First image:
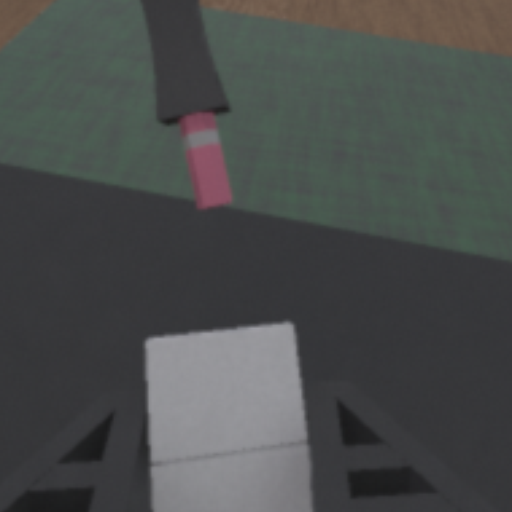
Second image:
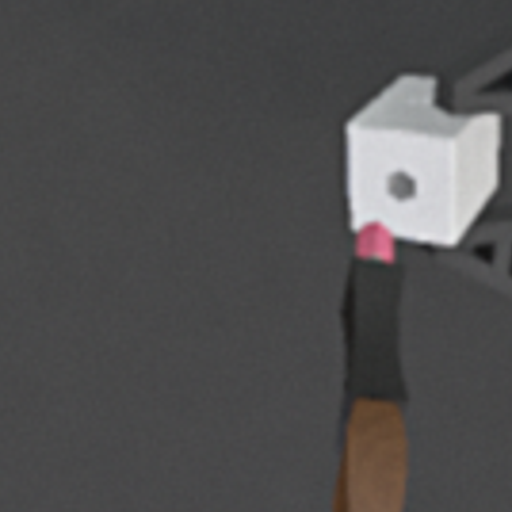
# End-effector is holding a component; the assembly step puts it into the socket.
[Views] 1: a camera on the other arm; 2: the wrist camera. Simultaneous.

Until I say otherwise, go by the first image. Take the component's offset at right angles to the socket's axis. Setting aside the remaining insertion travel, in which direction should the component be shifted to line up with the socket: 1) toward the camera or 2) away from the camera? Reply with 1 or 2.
2
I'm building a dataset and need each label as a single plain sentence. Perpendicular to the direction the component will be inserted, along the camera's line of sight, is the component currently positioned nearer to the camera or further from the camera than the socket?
It is positioned nearer to the camera.
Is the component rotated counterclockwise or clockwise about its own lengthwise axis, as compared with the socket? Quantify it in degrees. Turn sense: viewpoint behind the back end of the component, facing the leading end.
Unclear from this view: probably between 28.0 degrees clockwise and 1.0 degrees counterclockwise. I'd look again from closer, or from another side.
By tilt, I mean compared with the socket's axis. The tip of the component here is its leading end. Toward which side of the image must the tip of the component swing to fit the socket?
Left
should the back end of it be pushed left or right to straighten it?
right
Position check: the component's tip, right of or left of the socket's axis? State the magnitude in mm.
right, 1 mm
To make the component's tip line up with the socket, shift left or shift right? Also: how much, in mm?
left, 1 mm
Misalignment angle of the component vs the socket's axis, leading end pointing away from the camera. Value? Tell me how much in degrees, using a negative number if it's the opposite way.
20.1
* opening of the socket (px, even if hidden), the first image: (219, 345)
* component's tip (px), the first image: (215, 205)
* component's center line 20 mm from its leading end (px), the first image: (182, 55)
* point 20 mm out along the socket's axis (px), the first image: (207, 193)
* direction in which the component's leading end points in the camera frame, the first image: [0.22, 0.97, -0.08]
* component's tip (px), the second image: (374, 233)
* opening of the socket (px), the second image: (400, 186)
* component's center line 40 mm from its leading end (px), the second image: (369, 457)
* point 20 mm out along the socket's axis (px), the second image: (347, 245)
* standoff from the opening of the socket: 17 mm
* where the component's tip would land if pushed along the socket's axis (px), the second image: (418, 183)
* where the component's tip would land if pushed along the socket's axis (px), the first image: (226, 339)
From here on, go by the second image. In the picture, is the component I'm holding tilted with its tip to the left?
Yes
